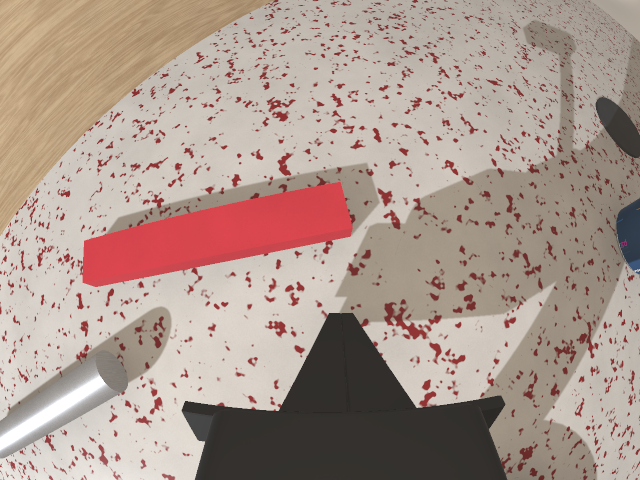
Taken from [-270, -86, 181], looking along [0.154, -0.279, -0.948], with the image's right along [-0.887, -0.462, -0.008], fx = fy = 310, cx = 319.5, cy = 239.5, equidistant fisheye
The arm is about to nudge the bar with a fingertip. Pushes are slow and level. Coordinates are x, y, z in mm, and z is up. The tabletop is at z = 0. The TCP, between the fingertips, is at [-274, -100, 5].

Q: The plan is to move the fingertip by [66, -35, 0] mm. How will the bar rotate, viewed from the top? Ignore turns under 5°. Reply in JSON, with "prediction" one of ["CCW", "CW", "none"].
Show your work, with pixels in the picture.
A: The push goes from [340, 320] to [270, 218].
In the picture, it goes mostly up.
The center of mass is at [200, 238].
The push's line passes right of the center of mass.
Pushing up, right of the center of mass, turns it counterclockwise.
Answer: {"prediction": "CCW"}

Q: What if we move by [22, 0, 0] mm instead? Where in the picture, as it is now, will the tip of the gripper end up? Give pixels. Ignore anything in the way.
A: [306, 303]
